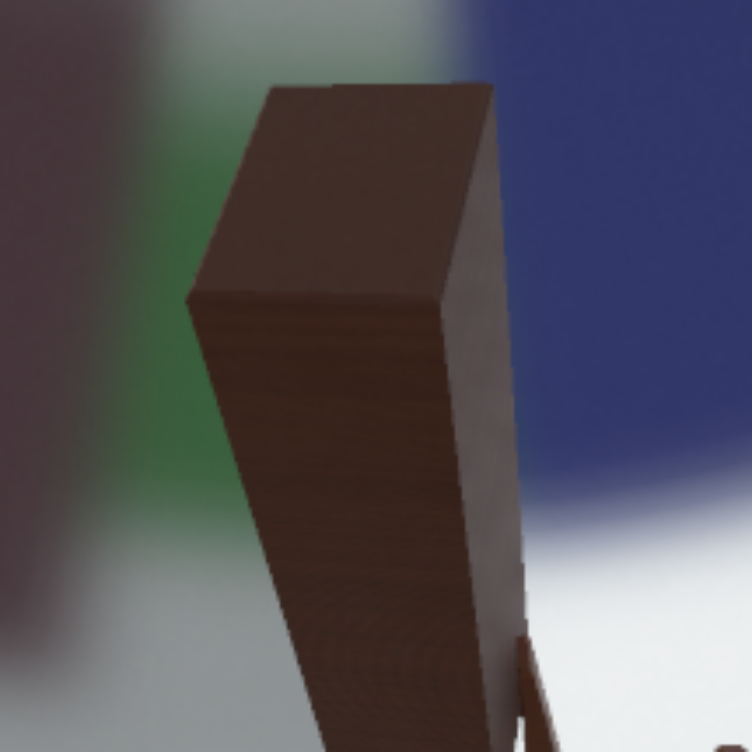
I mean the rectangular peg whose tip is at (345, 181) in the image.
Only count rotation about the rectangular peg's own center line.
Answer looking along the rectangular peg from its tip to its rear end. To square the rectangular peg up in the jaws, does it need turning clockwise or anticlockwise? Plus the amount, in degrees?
12° anticlockwise

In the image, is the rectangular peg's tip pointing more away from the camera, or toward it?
Toward

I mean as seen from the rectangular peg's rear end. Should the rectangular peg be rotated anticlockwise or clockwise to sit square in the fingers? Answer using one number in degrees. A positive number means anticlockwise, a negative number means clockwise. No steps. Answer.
-12
